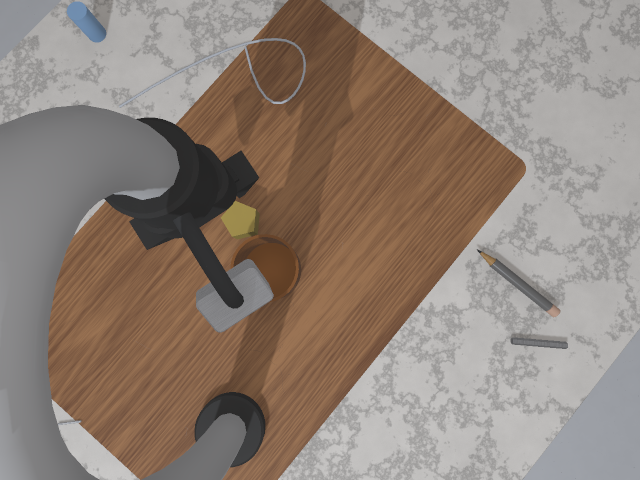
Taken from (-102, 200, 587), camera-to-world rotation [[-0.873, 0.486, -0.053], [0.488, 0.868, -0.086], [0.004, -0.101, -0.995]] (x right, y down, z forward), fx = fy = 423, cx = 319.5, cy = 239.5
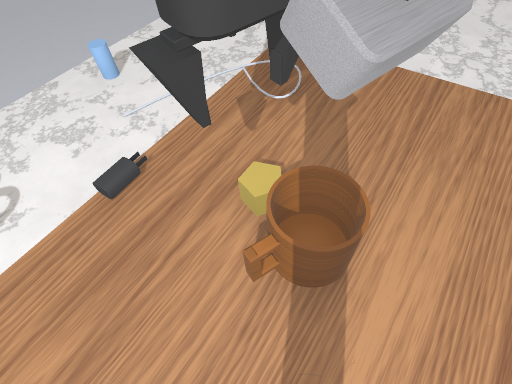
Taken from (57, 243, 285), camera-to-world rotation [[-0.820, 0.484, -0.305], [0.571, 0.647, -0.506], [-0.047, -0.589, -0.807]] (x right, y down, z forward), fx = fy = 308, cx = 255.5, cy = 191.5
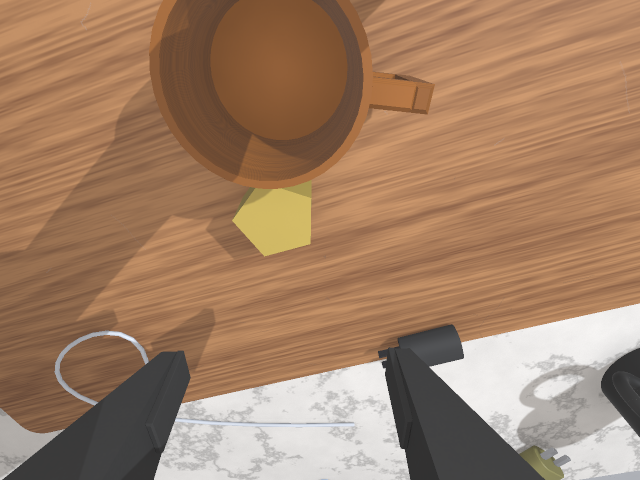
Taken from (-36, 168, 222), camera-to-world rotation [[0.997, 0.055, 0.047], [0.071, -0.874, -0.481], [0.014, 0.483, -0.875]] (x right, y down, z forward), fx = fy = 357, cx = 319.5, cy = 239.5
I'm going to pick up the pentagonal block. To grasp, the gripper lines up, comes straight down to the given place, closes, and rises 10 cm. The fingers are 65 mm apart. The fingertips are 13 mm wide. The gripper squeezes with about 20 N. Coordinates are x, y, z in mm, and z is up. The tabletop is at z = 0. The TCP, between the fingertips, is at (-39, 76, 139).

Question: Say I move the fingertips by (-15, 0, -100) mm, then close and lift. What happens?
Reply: The fingers miss it, and close on air.

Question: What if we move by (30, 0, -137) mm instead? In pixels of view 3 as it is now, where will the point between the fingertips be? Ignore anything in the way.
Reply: (345, 203)

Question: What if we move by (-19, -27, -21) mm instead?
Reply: (241, 367)
